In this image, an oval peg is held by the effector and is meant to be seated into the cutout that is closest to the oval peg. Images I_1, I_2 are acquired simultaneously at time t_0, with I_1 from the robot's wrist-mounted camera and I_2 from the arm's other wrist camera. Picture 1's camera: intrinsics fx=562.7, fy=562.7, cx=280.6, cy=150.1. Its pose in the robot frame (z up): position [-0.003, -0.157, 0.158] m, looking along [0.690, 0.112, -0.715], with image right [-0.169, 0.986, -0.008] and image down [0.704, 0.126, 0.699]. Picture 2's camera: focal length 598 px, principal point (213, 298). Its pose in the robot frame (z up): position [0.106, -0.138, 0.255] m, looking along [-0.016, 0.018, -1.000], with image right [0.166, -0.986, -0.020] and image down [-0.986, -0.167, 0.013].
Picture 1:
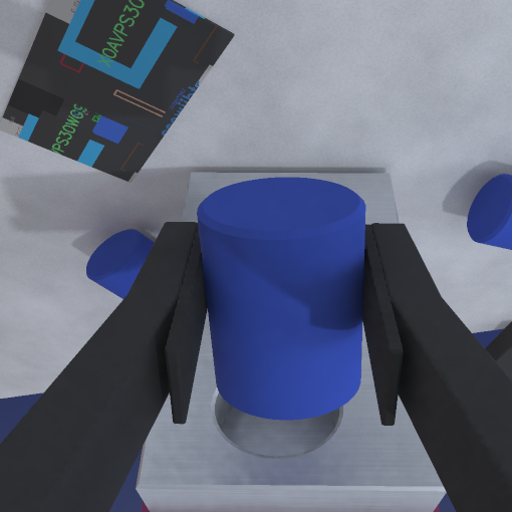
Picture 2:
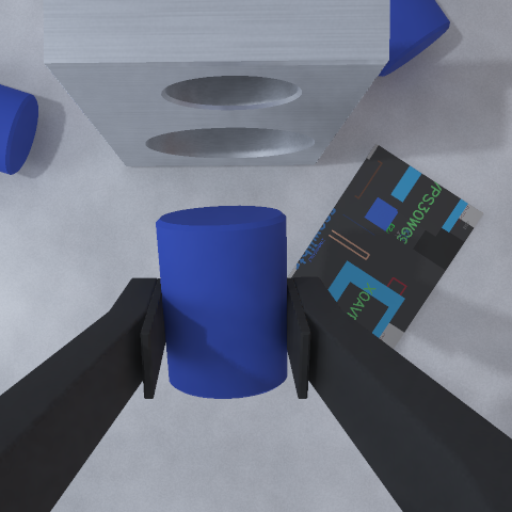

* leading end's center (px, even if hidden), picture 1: (288, 380)
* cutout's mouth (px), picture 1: (277, 405)
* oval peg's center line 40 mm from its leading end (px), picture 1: (282, 234)
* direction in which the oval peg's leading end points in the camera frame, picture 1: [0.04, 0.91, 0.41]
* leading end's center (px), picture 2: (220, 215)
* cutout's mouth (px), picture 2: (231, 94)
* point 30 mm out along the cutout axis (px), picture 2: (231, 206)
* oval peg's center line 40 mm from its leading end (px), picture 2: (227, 354)
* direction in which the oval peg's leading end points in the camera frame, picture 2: [-0.05, -0.93, -0.36]
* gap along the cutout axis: 33.2 mm
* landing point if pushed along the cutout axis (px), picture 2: (220, 85)
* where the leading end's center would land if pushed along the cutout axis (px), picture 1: (287, 432)

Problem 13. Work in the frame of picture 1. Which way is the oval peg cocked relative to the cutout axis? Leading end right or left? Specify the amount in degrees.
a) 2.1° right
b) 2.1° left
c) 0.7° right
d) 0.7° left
a

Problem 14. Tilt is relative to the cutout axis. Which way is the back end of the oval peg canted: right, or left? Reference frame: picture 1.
It's canted left.

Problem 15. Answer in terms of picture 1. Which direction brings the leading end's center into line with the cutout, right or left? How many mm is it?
left, 2.9 mm

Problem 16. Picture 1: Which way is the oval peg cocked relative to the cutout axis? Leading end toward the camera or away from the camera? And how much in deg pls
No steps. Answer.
toward, 20.3°

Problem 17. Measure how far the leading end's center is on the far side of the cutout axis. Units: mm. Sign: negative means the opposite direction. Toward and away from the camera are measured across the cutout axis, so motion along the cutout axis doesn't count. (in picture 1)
-7.3

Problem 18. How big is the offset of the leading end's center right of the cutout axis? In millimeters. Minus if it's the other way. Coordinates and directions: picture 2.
-2.9

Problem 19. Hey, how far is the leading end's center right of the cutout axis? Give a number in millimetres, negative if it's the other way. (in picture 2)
-2.9
